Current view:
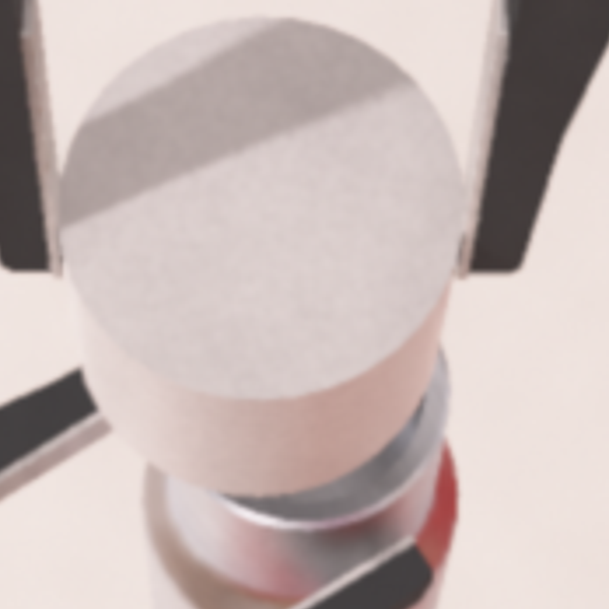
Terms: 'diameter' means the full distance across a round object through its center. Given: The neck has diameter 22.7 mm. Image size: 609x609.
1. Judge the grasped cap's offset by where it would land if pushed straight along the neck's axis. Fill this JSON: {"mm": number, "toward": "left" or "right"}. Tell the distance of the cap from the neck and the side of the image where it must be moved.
{"mm": 3.8, "toward": "right"}

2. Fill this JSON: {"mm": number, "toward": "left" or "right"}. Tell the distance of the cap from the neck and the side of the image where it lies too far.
{"mm": 3.8, "toward": "left"}

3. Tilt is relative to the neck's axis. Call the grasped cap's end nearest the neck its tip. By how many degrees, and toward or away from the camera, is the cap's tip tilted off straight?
2 degrees, away from the camera.

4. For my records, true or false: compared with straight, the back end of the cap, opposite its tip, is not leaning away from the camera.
True

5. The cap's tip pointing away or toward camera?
away
